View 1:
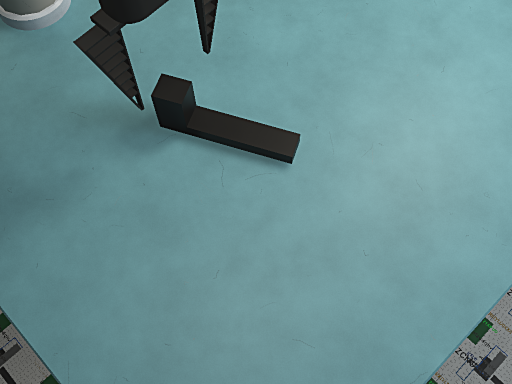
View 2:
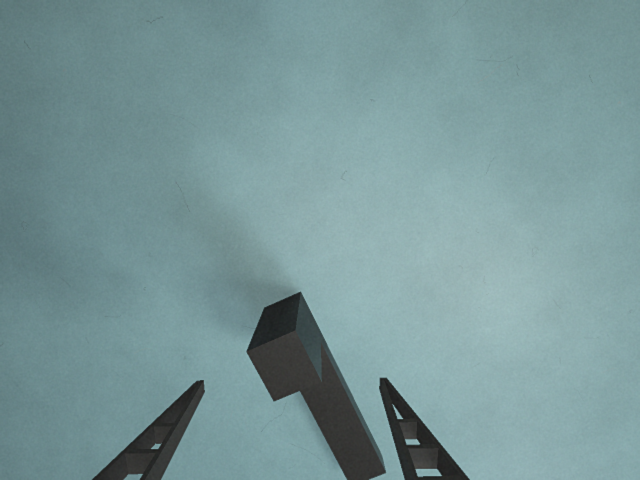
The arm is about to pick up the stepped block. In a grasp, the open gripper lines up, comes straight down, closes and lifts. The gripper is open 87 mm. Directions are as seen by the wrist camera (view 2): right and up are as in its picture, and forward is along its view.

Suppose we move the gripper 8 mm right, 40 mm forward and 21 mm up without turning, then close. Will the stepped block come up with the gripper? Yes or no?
Yes

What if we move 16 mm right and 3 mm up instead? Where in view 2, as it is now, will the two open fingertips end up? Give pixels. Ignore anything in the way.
(236, 379) and (411, 376)
